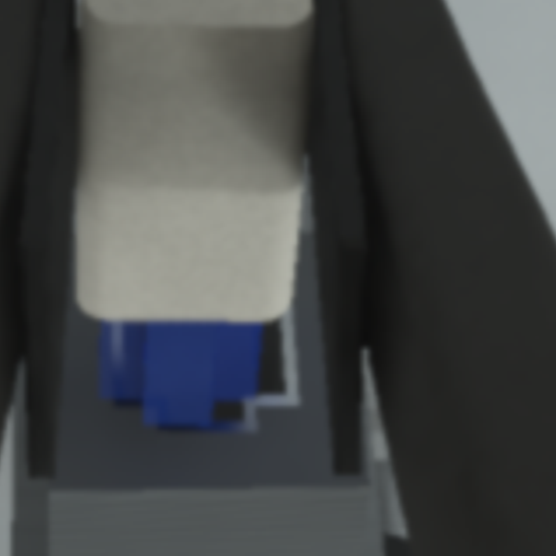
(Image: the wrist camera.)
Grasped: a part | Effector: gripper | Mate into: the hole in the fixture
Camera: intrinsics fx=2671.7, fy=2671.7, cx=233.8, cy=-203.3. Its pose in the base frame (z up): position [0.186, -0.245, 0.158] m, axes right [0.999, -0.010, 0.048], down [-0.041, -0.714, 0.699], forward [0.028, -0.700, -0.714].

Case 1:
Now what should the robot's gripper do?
Move the part 2.0 mm to the right and 2.2 mm away from the viewer. Then push it straight in.
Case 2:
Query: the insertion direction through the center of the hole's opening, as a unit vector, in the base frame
[-0.06, -1.00, 0.00]
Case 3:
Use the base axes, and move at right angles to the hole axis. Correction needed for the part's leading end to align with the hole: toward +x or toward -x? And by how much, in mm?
+x, 2.2 mm
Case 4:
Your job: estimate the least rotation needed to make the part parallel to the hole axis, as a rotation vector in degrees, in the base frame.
[0, 0, 0]
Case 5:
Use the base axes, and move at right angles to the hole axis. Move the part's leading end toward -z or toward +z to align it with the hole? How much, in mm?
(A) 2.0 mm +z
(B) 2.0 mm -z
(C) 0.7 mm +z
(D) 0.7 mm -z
B
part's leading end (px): (177, 364)
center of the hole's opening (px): (203, 356)
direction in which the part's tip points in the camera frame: [-0.04, 0.72, 0.69]
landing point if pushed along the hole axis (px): (176, 379)
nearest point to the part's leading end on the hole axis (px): (204, 341)
